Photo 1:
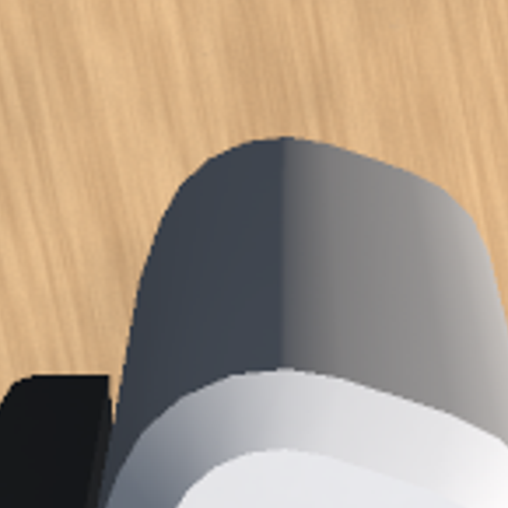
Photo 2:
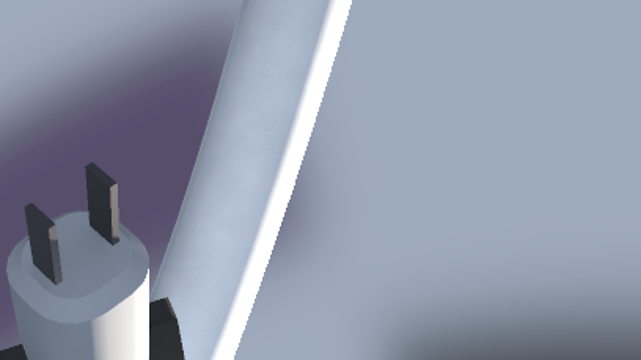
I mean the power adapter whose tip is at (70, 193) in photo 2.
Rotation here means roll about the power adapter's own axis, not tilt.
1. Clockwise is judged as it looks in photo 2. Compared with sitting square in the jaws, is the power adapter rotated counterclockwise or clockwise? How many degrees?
20° counterclockwise

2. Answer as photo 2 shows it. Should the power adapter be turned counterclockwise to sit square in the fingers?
No

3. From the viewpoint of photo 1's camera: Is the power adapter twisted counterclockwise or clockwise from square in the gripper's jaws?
Clockwise

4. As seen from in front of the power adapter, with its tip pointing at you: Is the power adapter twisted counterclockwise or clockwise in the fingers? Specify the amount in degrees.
20° counterclockwise
